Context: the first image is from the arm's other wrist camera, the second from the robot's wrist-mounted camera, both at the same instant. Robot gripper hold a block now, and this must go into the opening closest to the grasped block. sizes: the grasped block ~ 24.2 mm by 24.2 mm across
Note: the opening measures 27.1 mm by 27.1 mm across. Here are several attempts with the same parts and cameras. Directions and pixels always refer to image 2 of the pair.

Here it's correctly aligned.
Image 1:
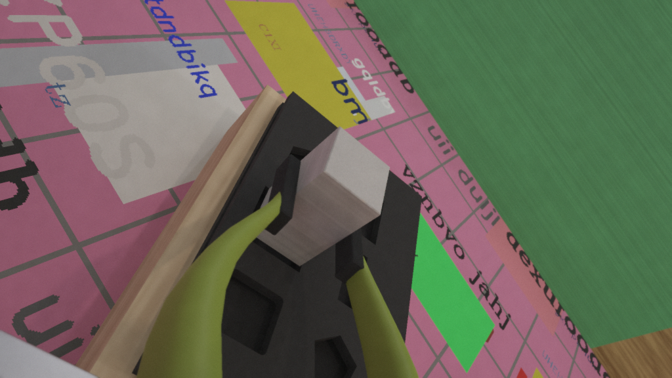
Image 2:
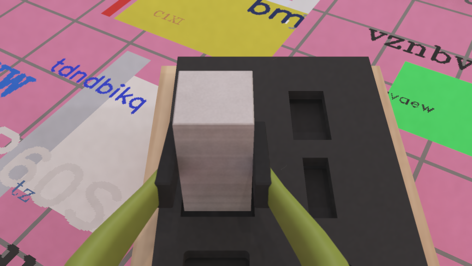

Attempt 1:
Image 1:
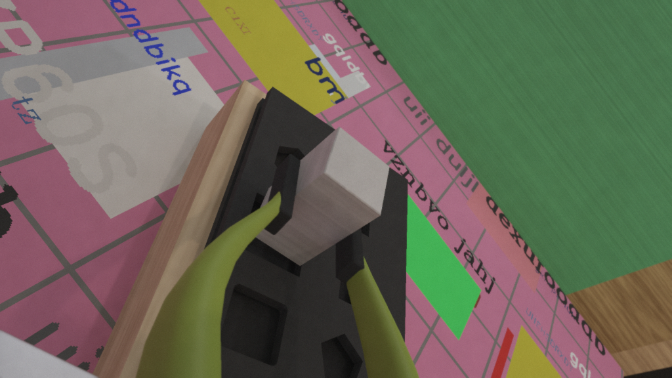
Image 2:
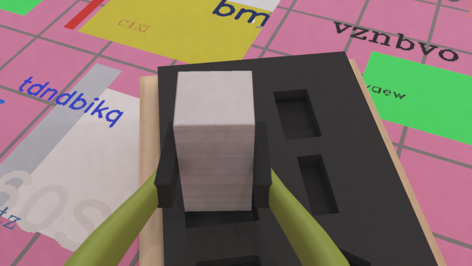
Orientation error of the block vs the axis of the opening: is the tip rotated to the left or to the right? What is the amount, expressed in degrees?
0 deg
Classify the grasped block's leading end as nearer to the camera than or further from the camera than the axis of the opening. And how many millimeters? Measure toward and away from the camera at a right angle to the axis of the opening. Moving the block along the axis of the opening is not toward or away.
further, 2.0 mm
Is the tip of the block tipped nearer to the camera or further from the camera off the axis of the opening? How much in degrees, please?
0 deg
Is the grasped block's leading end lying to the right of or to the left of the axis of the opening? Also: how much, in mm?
left, 0.1 mm
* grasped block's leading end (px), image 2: (218, 184)
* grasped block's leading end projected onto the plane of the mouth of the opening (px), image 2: (218, 189)
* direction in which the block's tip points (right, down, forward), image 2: [0.00, 0.67, 0.75]
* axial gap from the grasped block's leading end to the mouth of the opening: 3.4 mm

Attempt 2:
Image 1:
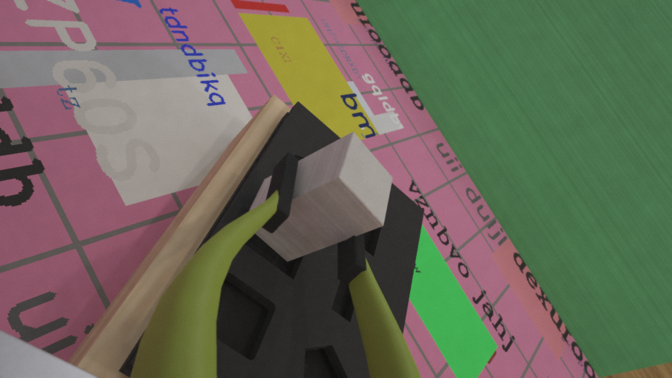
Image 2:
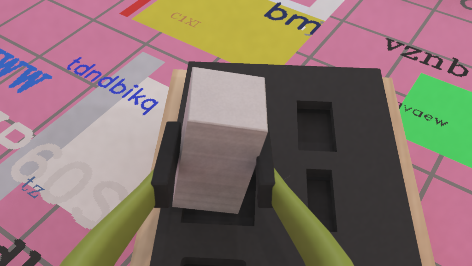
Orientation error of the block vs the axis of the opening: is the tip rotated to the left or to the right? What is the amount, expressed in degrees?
left, 11 deg
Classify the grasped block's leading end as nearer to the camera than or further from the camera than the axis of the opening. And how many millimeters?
further, 2.2 mm
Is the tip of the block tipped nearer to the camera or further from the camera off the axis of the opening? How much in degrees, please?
further, 1 deg
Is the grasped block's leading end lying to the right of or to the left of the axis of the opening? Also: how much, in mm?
left, 5.0 mm
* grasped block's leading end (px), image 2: (206, 183)
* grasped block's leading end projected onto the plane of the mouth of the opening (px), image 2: (207, 189)
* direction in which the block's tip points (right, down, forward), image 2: [-0.19, 0.66, 0.73]
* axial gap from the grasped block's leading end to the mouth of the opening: 3.9 mm

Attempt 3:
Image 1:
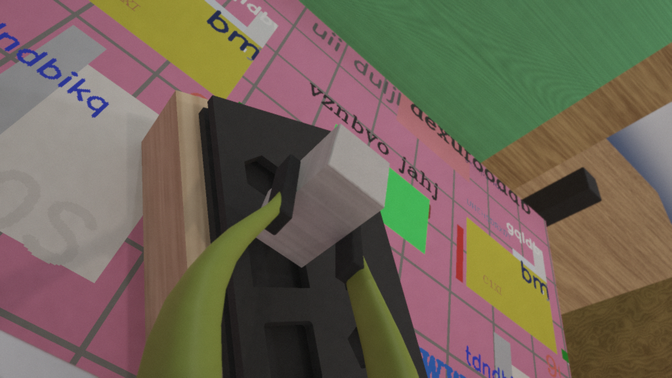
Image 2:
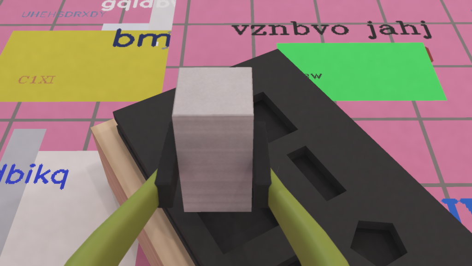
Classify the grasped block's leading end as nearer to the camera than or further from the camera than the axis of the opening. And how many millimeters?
further, 3.2 mm
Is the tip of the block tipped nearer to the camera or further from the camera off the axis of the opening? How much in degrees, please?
nearer, 4 deg
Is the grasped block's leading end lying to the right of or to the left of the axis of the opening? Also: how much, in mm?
left, 6.6 mm
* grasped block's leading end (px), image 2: (218, 186)
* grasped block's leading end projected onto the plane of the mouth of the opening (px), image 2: (219, 205)
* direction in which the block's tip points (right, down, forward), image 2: [0.01, 0.73, 0.69]
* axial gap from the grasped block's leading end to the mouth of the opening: 12.5 mm

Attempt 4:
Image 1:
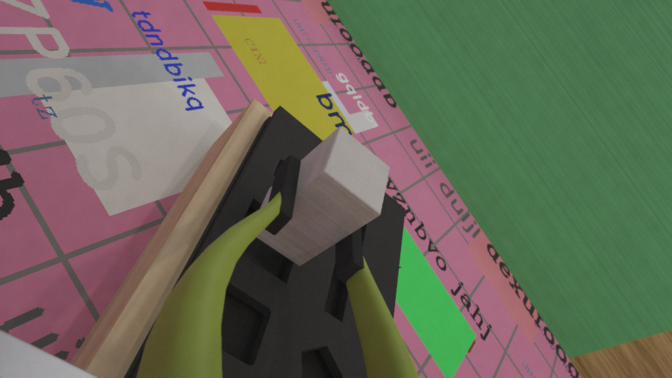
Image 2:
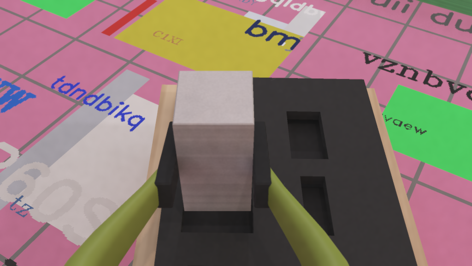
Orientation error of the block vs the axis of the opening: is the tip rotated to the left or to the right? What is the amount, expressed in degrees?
right, 1 deg
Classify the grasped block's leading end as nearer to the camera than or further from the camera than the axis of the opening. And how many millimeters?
further, 2.1 mm
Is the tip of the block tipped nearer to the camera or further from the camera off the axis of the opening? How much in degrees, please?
further, 2 deg
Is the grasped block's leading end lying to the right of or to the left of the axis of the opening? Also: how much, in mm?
right, 0.1 mm
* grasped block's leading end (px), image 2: (218, 184)
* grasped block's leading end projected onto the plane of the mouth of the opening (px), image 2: (218, 198)
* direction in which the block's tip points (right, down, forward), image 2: [0.00, 0.67, 0.74]
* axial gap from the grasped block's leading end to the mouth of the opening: 8.8 mm

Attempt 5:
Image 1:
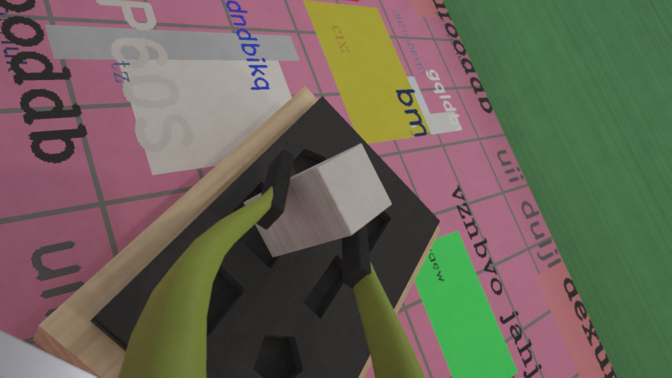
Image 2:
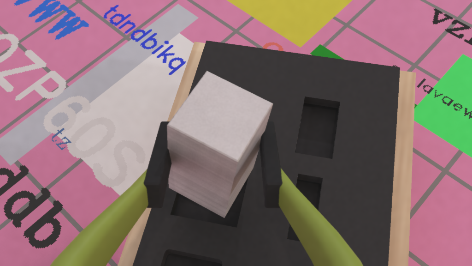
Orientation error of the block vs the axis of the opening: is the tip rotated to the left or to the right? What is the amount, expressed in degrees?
left, 8 deg
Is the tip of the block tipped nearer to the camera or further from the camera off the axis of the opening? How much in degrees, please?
further, 3 deg
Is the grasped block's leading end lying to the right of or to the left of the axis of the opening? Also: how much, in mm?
right, 1.1 mm
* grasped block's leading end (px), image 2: (211, 177)
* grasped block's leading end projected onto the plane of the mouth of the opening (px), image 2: (214, 189)
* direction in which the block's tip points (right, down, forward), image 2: [-0.11, 0.50, 0.86]
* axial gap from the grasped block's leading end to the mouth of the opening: 10.9 mm
